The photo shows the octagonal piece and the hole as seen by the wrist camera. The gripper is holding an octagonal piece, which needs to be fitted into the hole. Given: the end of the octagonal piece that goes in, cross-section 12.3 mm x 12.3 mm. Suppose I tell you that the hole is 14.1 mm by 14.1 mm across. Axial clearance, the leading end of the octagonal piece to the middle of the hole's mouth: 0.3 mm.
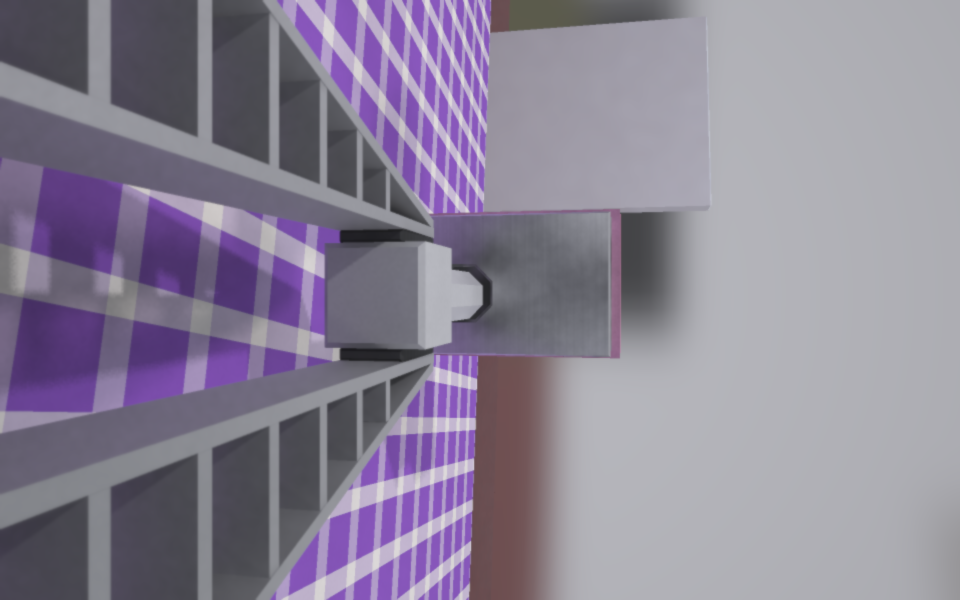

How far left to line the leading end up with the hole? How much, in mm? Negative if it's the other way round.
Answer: -1
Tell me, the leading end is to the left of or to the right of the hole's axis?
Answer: left
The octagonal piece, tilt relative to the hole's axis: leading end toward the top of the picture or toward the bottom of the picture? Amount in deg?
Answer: down, 1°
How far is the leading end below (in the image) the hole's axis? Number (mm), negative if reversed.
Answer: 1
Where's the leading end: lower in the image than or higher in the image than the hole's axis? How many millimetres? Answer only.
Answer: lower, 1 mm
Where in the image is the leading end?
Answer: (459, 295)
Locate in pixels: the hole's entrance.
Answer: (463, 293)
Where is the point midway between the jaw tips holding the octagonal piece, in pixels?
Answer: (405, 295)
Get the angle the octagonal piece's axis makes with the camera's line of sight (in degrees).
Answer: 14°
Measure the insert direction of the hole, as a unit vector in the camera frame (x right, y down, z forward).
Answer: [0.19, -0.02, 0.98]
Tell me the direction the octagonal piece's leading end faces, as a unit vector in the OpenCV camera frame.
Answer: [0.20, 0.00, 0.98]
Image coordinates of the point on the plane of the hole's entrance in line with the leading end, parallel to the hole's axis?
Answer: (460, 295)
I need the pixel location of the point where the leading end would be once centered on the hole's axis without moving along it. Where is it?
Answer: (463, 293)
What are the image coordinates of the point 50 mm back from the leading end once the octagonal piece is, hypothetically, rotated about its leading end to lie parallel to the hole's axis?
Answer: (399, 301)
